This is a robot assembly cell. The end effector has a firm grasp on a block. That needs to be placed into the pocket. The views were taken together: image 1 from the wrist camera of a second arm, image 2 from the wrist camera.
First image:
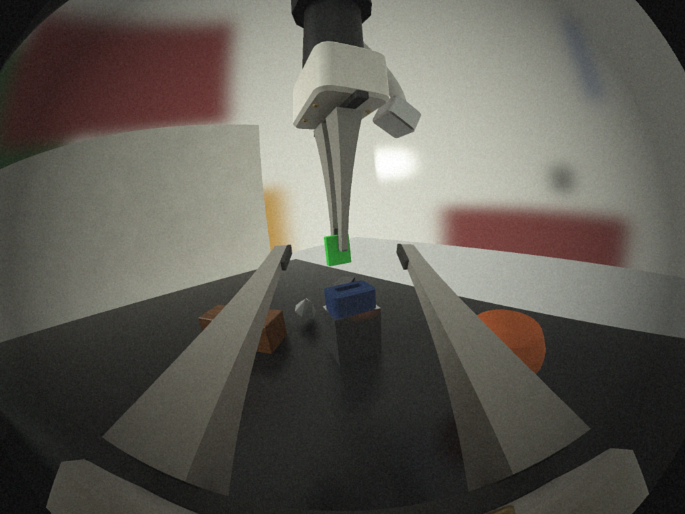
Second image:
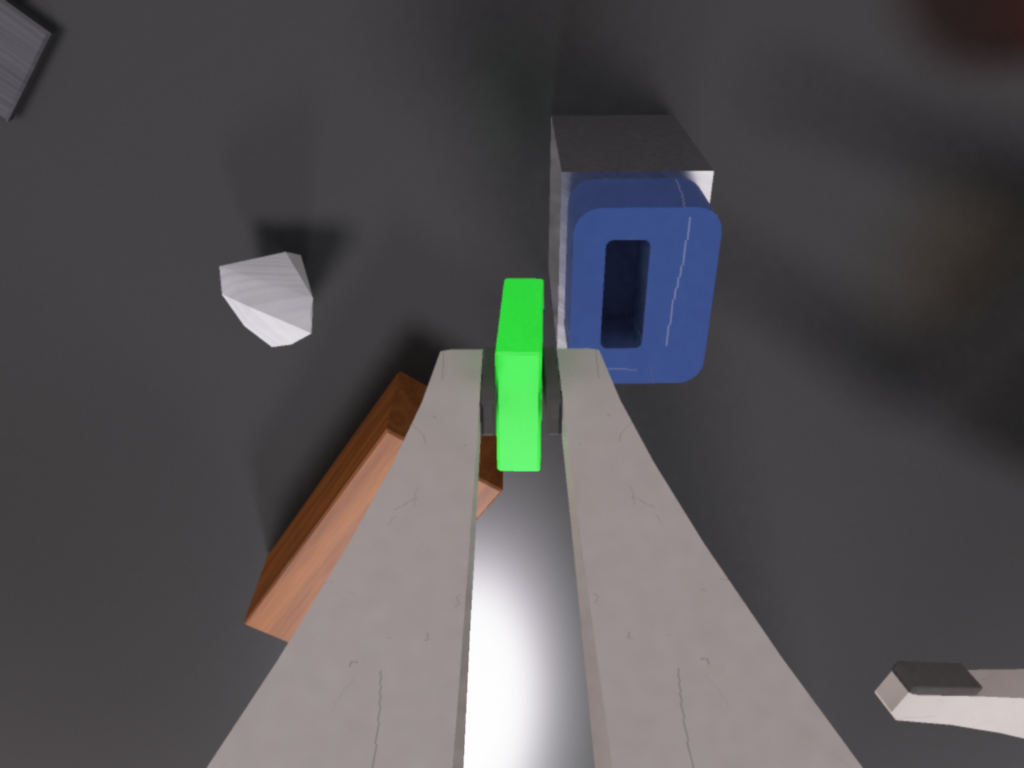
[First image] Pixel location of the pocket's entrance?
(348, 287)
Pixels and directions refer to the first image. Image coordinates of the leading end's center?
(339, 263)
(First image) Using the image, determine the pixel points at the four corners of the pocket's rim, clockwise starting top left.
(334, 288), (359, 283), (363, 285), (337, 291)
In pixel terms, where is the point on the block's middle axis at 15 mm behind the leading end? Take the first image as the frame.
(337, 245)
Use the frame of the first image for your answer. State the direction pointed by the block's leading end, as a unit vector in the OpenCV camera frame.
[0.10, 0.98, 0.18]
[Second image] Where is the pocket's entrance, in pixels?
(624, 296)
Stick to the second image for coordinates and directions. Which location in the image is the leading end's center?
(523, 333)
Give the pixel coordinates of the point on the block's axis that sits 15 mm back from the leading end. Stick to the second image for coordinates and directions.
(520, 381)
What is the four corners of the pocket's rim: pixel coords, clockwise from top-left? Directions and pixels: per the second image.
(606, 240), (651, 239), (641, 348), (599, 348)
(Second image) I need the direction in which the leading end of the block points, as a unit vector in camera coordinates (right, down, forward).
[0.04, -0.53, 0.85]
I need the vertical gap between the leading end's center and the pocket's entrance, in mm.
14.8
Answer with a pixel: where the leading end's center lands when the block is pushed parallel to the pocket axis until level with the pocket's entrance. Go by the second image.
(522, 293)
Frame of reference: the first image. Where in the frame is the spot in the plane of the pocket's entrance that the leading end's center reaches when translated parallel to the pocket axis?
(340, 280)
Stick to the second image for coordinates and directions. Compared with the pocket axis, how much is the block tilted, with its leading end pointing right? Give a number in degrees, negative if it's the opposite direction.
2.8
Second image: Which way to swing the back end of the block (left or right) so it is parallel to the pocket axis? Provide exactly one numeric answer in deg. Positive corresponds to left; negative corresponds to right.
-2.8
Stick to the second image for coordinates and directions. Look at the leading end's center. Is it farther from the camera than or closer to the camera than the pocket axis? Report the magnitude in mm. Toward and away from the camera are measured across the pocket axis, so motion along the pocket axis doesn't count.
3.8 mm closer
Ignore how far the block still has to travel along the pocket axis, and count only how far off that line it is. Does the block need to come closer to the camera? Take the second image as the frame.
No.
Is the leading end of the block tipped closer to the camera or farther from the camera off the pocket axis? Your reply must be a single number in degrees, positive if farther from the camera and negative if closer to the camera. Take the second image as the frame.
0.5
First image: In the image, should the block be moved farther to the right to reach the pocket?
Yes
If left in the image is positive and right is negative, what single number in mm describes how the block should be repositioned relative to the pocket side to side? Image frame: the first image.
-6.0 mm
